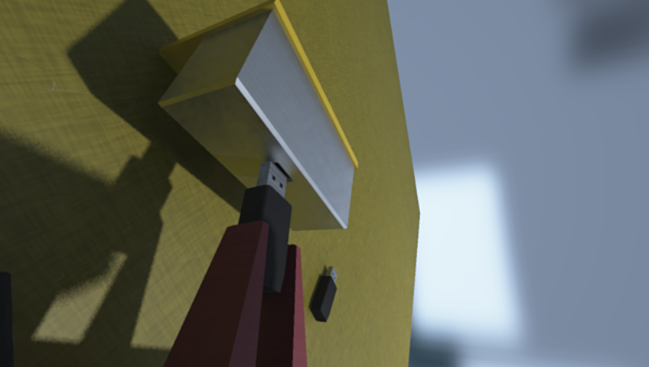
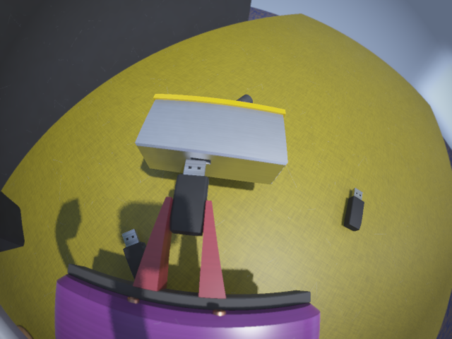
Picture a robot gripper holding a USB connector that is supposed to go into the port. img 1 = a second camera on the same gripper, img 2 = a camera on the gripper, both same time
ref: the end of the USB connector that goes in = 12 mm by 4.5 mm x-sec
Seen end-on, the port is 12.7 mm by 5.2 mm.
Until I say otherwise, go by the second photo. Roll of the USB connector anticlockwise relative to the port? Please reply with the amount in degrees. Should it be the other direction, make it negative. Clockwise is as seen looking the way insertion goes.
0
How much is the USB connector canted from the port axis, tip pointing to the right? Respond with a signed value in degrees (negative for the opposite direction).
-3
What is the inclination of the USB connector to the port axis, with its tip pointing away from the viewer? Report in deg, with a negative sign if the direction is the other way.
6
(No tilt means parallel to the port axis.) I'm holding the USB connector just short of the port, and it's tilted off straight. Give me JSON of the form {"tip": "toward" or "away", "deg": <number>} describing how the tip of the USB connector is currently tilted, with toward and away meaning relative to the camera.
{"tip": "away", "deg": 6}
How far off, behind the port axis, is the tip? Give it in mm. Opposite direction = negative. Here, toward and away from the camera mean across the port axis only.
1
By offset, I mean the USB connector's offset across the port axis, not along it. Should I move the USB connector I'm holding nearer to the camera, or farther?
I should move it nearer.
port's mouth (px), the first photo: (280, 173)
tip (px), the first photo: (274, 170)
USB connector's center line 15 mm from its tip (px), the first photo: (268, 205)
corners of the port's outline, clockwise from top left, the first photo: (266, 163), (277, 162), (293, 181), (282, 182)
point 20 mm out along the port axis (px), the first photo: (267, 218)
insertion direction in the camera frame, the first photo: [0.15, -0.82, 0.55]
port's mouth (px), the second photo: (200, 160)
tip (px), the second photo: (195, 162)
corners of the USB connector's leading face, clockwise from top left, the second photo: (185, 159), (205, 160), (205, 164), (186, 163)
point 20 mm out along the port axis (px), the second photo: (194, 191)
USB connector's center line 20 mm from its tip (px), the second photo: (191, 191)
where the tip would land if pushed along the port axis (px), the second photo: (196, 161)
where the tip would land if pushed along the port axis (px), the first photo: (274, 169)
